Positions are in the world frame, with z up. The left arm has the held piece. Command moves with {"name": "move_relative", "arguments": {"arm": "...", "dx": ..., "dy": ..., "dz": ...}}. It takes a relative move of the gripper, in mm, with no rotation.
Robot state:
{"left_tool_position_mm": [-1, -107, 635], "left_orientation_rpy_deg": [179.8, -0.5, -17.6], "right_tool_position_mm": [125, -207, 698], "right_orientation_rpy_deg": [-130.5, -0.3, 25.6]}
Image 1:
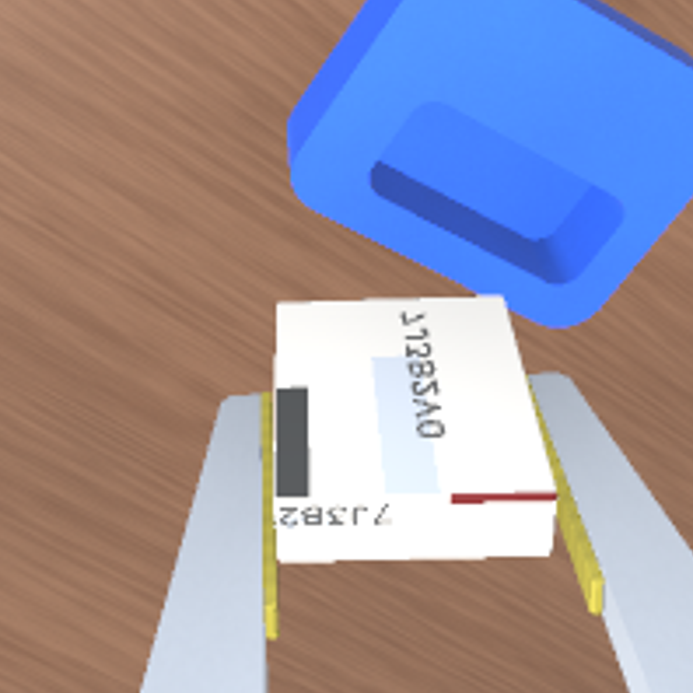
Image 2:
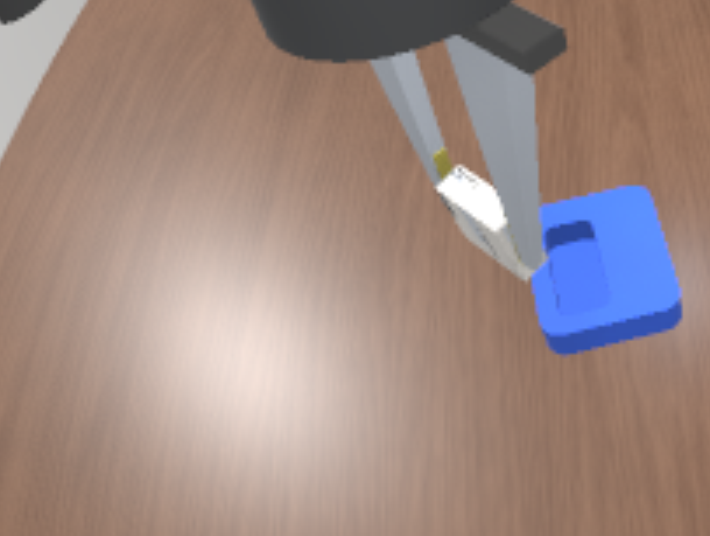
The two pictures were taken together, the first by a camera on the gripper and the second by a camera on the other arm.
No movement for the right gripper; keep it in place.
{"name": "move_relative", "arguments": {"arm": "right", "dx": 0, "dy": 0, "dz": 0}}
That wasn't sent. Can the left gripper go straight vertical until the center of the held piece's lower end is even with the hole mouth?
{"name": "move_relative", "arguments": {"arm": "left", "dx": 0, "dy": 0, "dz": -8}}
